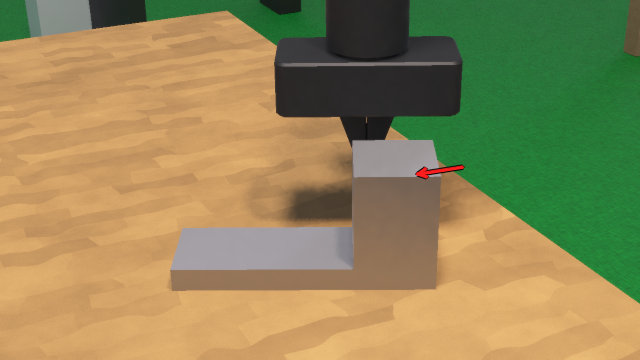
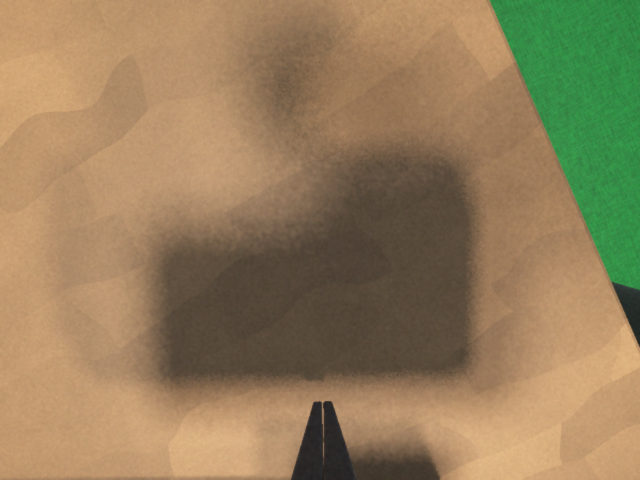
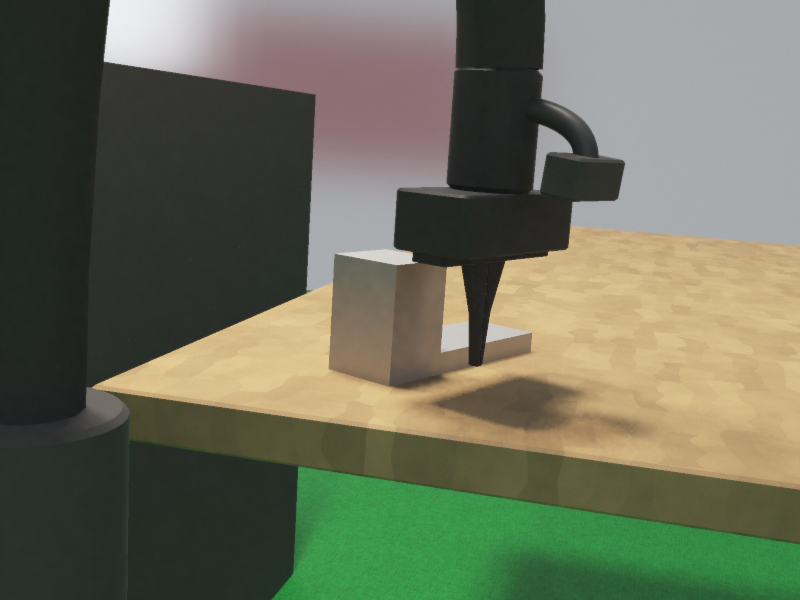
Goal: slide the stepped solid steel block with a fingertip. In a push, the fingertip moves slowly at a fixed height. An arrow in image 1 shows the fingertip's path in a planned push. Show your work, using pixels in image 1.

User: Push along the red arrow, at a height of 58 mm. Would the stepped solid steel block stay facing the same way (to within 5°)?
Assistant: Center of mass: (354, 227)
Path: (462, 167) to (418, 174)
The line of the push goes through the center of mass.
That leaves almost no lever to turn it.
Answer: Yes
